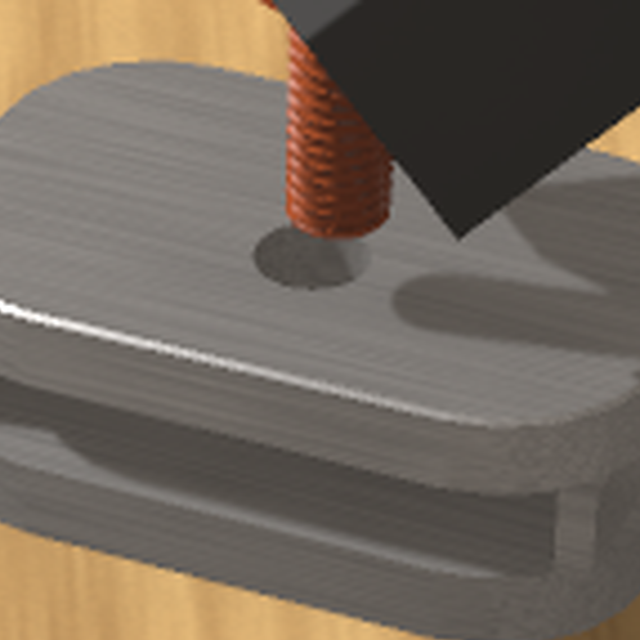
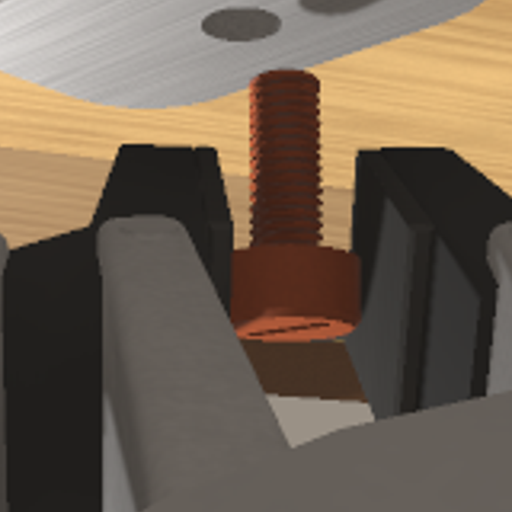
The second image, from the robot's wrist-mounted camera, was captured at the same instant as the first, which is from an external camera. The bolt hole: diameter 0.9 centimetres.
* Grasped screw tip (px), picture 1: (338, 212)
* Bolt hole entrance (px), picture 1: (312, 255)
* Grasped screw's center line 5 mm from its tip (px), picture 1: (339, 154)
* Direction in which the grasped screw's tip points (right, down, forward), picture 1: [0.02, 0.71, 0.71]
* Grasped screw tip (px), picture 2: (284, 81)
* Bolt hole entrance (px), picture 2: (241, 24)
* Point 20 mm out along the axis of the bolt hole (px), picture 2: (242, 197)
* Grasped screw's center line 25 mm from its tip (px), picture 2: (287, 304)
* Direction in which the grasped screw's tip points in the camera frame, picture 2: [0.02, -0.97, 0.24]
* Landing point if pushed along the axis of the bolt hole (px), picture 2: (283, 25)
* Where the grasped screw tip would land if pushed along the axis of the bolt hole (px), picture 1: (336, 288)
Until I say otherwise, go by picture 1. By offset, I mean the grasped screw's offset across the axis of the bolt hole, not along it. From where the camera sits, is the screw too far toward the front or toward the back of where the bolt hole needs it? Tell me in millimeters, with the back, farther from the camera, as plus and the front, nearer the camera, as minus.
-4.3 mm
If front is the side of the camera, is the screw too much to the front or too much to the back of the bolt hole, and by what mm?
Too much to the front, 4.3 mm.
